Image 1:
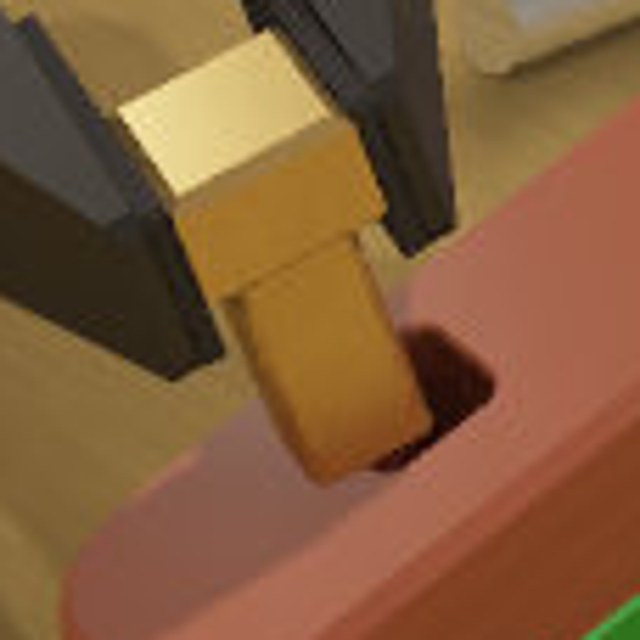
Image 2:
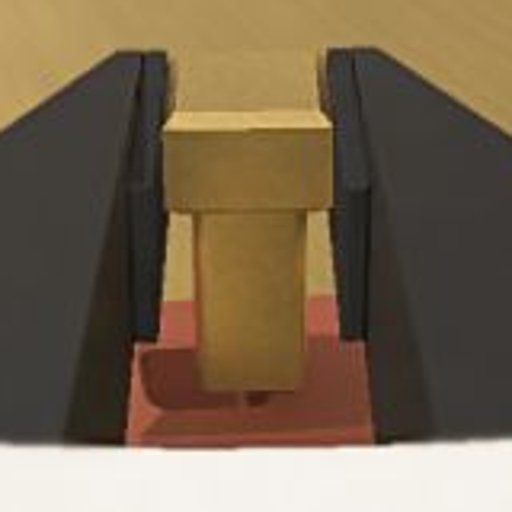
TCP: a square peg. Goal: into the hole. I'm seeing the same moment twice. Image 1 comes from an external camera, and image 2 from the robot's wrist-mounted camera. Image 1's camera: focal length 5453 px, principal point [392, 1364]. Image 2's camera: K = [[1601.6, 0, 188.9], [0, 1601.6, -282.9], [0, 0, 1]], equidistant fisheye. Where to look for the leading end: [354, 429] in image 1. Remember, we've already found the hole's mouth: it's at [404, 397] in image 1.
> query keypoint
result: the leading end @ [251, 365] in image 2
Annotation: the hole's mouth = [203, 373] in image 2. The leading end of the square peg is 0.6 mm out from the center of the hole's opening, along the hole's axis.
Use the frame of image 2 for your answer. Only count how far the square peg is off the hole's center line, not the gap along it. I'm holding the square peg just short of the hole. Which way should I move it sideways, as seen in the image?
Left.

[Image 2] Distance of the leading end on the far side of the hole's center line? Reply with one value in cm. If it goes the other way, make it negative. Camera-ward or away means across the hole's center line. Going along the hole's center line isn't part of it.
0.09

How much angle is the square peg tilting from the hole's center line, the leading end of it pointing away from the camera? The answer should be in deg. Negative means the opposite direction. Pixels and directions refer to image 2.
2.8

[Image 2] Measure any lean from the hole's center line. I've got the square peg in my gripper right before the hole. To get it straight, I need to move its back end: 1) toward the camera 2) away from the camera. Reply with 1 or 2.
2

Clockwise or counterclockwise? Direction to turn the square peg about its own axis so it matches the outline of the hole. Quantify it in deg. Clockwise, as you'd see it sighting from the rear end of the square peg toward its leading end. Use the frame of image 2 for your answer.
counterclockwise, 10.0 degrees

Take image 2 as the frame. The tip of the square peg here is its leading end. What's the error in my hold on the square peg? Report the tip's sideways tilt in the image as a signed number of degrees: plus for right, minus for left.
4.4°

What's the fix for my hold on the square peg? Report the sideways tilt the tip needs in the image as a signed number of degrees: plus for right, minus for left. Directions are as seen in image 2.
-4.4°
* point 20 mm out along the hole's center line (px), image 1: [299, 193]
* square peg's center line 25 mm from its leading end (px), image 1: [238, 148]
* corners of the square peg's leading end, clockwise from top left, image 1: [280, 425], [384, 370], [429, 432], [323, 489]
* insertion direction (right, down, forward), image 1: [0.35, 0.53, 0.77]
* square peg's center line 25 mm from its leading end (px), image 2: [247, 115]
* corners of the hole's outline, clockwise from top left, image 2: [138, 344], [250, 341], [271, 403], [152, 408]
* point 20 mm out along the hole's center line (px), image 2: [217, 172]
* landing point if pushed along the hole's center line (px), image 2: [250, 371]
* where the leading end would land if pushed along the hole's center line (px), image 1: [357, 435]
